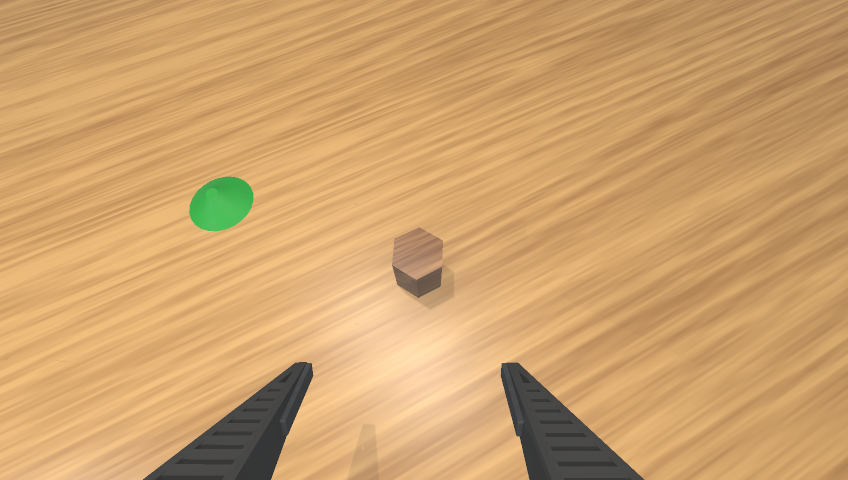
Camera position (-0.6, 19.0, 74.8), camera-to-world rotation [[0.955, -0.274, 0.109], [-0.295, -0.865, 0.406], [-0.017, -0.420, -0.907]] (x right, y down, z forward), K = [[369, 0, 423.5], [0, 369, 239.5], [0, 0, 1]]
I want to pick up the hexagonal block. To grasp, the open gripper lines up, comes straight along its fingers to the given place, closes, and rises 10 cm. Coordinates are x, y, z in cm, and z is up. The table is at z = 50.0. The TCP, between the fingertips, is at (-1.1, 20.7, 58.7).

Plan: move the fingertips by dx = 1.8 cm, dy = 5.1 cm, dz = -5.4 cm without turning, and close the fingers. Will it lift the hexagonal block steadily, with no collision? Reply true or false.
false
